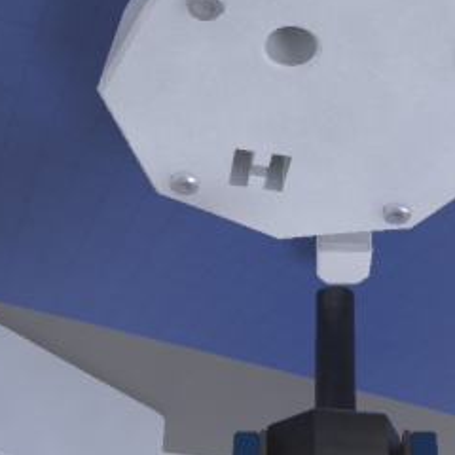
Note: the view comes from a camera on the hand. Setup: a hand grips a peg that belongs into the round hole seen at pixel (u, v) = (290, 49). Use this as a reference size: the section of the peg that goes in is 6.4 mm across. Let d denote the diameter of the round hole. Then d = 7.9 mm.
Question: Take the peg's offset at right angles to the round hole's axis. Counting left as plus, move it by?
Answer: 7.7 mm

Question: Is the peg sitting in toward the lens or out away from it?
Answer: out
